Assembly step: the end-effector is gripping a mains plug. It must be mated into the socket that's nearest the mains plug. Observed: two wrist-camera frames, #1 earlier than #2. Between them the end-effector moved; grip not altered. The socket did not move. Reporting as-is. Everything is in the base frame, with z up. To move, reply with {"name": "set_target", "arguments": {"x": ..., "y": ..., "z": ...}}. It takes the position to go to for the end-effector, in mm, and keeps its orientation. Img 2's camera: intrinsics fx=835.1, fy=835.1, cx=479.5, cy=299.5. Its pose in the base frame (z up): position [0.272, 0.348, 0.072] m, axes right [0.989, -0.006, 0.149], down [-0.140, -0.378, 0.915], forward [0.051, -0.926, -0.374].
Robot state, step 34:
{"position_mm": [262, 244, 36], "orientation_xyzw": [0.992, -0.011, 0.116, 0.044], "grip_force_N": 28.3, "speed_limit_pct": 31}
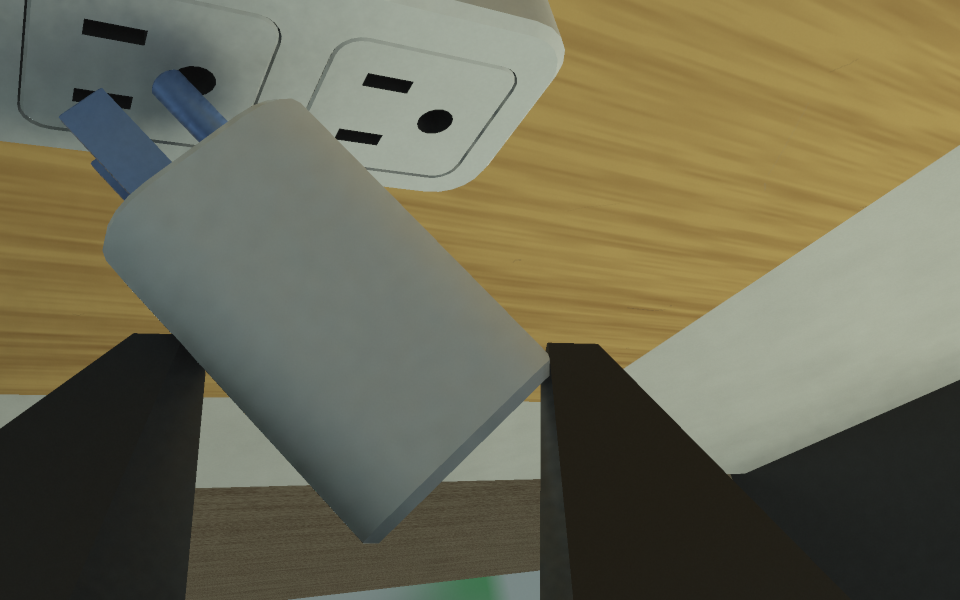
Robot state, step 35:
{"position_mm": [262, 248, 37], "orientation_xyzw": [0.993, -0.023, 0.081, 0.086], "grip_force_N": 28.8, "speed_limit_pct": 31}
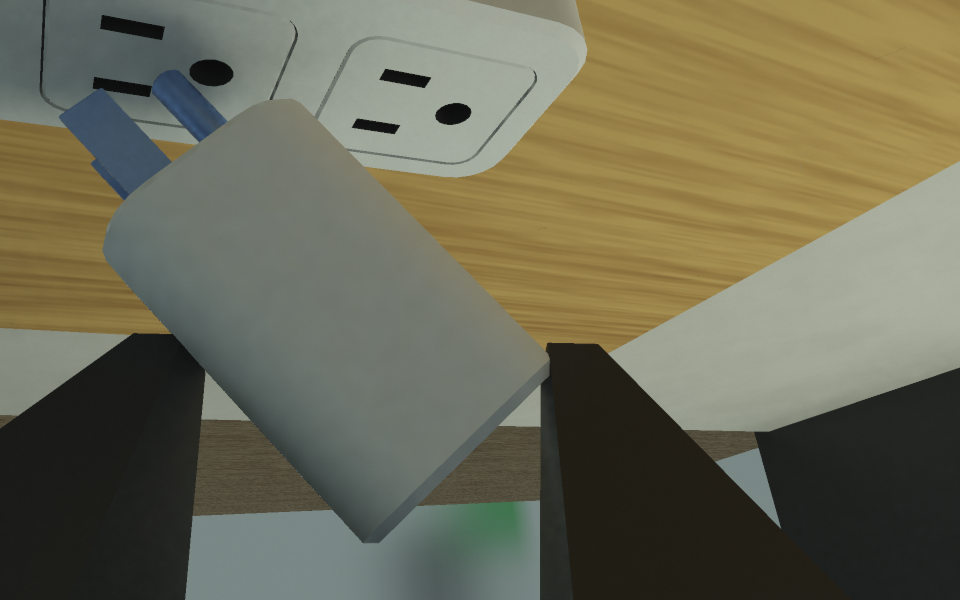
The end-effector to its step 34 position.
{"name": "set_target", "arguments": {"x": 262, "y": 244, "z": 36}}
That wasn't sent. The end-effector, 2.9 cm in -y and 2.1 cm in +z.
{"name": "set_target", "arguments": {"x": 262, "y": 219, "z": 58}}
